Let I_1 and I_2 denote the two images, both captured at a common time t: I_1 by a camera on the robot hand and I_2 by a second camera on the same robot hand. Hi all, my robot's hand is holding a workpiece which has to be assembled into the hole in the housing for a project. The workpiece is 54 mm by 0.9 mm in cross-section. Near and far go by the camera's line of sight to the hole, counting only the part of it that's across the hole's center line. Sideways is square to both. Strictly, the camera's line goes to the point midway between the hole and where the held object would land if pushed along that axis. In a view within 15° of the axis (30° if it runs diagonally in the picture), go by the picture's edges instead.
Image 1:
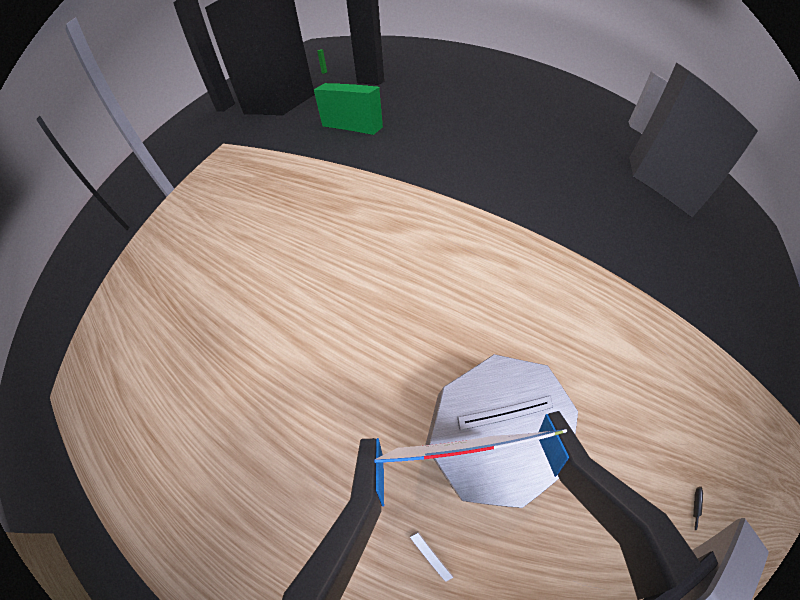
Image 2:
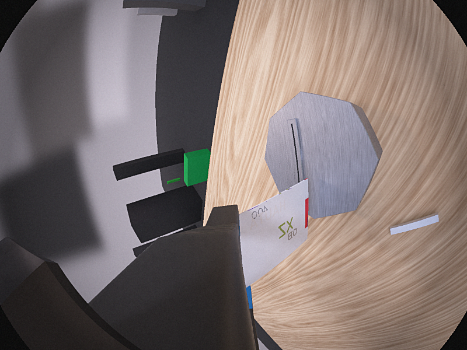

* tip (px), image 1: [446, 443]
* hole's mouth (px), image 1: [508, 412]
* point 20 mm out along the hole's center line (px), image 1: [520, 409]
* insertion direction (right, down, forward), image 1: [0.03, 0.43, 0.90]
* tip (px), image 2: [308, 211]
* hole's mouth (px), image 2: [296, 158]
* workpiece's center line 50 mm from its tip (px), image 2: [262, 244]
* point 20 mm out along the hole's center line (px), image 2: [280, 164]
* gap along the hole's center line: 0.0046 m
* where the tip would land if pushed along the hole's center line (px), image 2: [310, 209]
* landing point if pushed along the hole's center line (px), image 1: [445, 443]

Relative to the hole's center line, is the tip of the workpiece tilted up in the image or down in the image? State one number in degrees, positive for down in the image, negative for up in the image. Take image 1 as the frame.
+0.8

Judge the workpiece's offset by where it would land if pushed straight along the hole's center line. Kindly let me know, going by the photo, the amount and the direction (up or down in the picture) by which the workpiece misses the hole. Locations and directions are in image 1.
Down, 15.4 mm

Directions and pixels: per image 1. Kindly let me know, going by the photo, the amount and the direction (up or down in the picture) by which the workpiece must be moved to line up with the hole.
Up, 15.4 mm

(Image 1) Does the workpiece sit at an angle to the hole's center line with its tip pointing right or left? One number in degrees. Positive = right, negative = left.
+1.3

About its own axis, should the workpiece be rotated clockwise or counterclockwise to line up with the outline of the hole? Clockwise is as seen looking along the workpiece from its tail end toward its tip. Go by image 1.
counterclockwise

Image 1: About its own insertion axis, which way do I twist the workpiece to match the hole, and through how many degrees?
Counterclockwise, through 2.9 degrees.

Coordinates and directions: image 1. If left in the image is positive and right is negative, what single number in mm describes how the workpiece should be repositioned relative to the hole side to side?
-38.5 mm

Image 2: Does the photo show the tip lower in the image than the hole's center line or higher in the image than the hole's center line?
lower

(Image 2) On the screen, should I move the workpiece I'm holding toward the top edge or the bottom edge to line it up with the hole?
top
